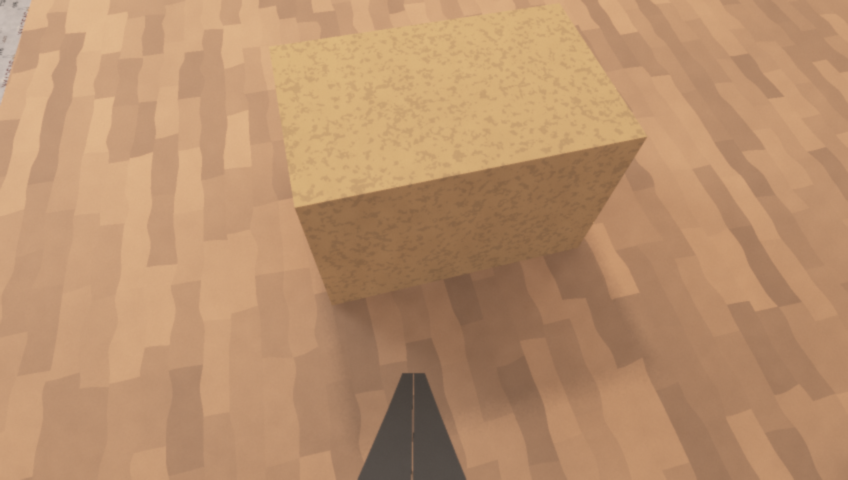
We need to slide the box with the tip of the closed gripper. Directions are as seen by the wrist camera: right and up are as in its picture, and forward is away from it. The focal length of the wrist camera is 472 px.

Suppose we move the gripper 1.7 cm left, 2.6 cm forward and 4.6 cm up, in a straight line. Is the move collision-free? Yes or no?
No

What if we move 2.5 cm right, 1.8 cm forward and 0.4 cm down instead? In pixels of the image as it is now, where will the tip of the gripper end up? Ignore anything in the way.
(502, 382)
